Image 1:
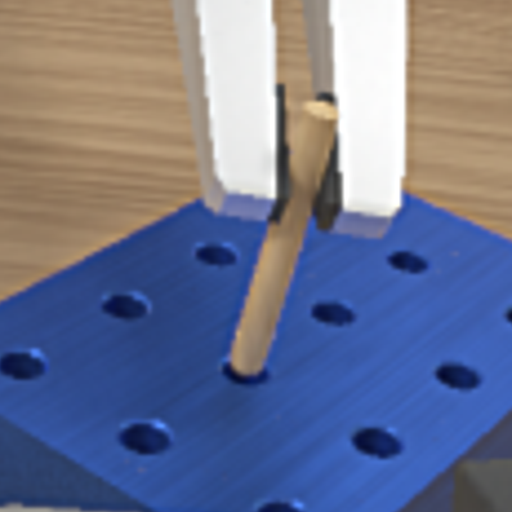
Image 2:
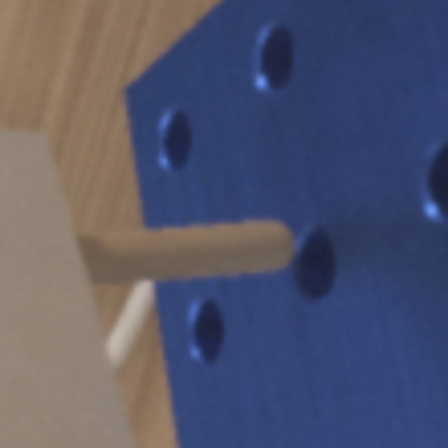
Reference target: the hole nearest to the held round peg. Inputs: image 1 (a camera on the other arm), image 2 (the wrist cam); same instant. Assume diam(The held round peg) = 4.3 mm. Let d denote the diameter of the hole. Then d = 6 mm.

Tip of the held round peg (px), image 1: [243, 370]
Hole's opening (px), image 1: [245, 369]
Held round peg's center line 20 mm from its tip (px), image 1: [285, 233]
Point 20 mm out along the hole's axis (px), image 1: [269, 231]
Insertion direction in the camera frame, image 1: [-0.06, 0.85, 0.52]
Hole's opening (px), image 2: [313, 263]
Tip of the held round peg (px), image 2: [291, 244]
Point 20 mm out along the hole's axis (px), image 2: [106, 257]
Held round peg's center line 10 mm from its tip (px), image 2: [188, 252]
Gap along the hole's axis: 1.3 mm
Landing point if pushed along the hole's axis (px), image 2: [303, 244]
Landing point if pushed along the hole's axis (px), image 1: [242, 379]

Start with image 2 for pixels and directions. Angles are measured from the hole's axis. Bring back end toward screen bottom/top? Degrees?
Toward screen top, 6°

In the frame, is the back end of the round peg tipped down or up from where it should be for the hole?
down

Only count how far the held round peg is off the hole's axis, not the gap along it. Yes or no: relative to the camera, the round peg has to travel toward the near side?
Yes

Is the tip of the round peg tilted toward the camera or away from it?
toward

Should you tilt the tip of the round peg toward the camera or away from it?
away

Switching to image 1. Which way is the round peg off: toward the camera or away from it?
Toward the camera, 2.2 mm.

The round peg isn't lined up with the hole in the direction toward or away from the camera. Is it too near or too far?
Too near
